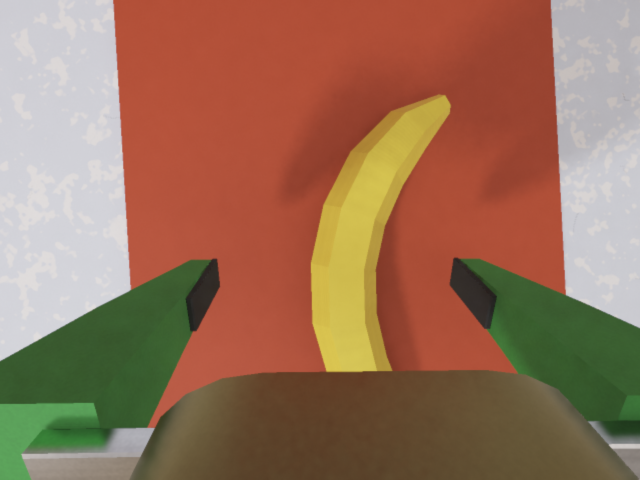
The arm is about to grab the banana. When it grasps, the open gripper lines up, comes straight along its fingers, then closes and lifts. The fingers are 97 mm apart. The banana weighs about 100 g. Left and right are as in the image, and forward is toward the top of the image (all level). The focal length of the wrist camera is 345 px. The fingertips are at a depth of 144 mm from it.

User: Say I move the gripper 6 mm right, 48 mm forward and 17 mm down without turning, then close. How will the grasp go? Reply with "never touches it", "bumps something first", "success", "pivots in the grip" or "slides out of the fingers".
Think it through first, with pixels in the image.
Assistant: Open fingertips: (242, 165) and (449, 165)
Their height above the table: 26 mm
Way in: clear.
The fingers overlap it by 4 mm from their tips.
They meet a corner or a slope.
That's too steep for friction to hold.
Answer: slides out of the fingers
